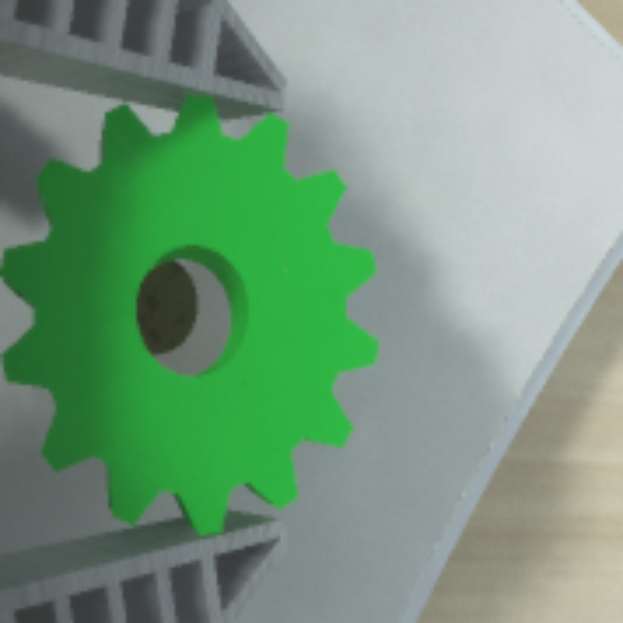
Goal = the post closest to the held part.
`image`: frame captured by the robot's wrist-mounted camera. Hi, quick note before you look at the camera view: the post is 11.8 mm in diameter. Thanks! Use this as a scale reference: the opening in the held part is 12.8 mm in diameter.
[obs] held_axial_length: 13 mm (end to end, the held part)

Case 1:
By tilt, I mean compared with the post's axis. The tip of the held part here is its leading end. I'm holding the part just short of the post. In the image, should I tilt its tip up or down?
Up
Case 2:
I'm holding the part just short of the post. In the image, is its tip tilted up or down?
Down
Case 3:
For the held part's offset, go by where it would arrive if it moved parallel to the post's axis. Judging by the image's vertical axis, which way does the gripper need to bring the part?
Up
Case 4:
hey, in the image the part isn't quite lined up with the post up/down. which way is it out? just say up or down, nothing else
down
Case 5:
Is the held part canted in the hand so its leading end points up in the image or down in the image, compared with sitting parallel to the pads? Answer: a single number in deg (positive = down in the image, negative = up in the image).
4
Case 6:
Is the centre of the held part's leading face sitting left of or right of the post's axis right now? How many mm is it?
3.6 mm right
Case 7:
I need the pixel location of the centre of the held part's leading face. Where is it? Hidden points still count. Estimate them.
[180, 318]
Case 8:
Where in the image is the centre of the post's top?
[155, 304]
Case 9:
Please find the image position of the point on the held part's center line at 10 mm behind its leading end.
[189, 312]
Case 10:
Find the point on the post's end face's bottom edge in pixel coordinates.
[155, 354]
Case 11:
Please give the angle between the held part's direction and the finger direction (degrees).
59
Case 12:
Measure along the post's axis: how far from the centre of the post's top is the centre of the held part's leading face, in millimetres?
Can't tell exactly from nearly end-on: probably 9 to 24 mm. A side view would settle it.
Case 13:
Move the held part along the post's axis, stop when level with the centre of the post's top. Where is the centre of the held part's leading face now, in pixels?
[181, 318]
